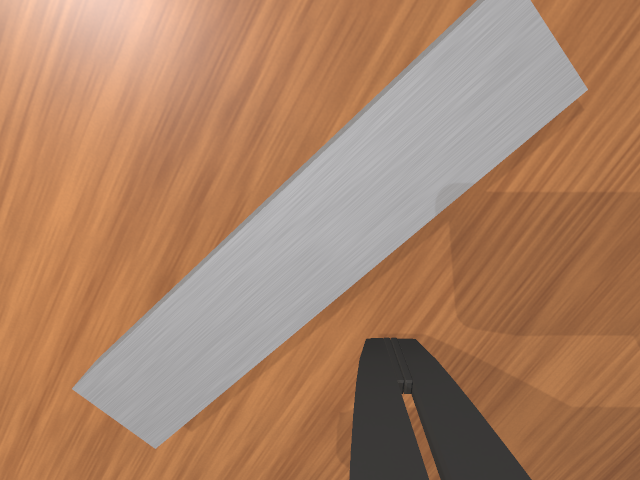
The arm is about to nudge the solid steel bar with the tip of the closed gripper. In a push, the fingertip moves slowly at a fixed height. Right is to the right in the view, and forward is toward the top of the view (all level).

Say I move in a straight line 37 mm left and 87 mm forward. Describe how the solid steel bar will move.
It slides, and turns counterclockwise by about 35° (seen from above).

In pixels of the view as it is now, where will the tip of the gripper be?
[271, 66]

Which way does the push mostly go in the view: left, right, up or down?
up

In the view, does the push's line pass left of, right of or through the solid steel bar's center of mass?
Right of it
